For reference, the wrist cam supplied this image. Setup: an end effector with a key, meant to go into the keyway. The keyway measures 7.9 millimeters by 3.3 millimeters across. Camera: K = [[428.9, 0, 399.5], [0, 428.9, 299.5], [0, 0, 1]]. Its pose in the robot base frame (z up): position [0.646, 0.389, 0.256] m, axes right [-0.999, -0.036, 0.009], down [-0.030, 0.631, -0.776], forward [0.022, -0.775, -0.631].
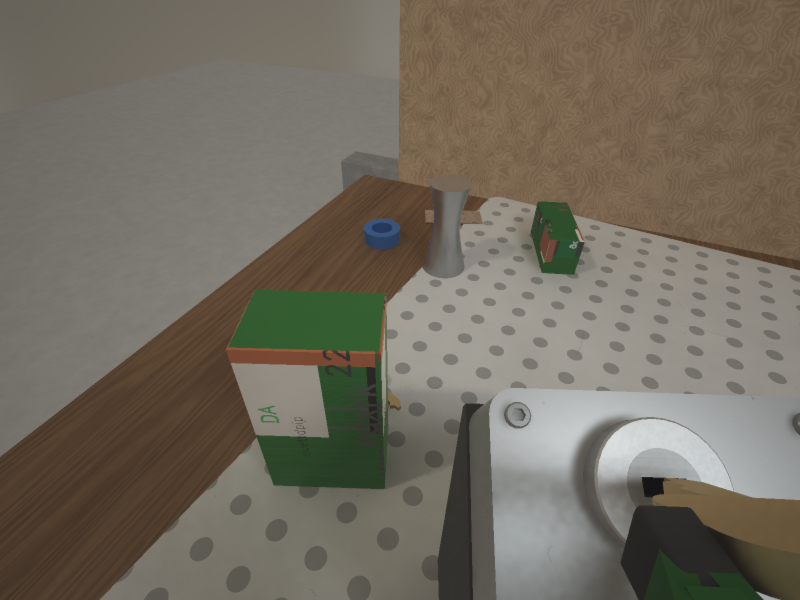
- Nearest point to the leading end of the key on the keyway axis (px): (671, 488)

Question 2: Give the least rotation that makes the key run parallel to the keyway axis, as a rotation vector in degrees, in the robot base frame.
[8, -5, 3]
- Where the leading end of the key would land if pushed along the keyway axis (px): (664, 486)
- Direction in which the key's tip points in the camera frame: [0.12, 0.23, 0.96]

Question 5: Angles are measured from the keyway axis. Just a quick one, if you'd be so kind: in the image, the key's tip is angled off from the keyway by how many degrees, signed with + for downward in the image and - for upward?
-8°

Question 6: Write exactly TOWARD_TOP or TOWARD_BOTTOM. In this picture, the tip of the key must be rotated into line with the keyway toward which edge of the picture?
TOWARD_BOTTOM
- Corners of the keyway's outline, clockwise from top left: (641, 476), (686, 478), (690, 498), (644, 497)

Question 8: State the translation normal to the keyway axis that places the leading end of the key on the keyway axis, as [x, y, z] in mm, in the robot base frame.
[0.0, 0.2, -0.1]
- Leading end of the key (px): (671, 486)
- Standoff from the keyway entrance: 2.0 mm
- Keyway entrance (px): (665, 487)

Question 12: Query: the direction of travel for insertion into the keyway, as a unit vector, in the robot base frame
[0.00, -0.49, -0.87]

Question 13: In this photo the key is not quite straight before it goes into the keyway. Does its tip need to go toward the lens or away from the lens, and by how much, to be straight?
Toward the lens, 6°

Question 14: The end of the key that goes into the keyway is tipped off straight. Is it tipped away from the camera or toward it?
away
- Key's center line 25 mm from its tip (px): (777, 526)
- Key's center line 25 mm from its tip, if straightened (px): (793, 494)

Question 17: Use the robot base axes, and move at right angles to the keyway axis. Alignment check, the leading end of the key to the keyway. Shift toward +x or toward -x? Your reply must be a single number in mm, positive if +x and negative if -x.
0.0
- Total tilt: 10 degrees
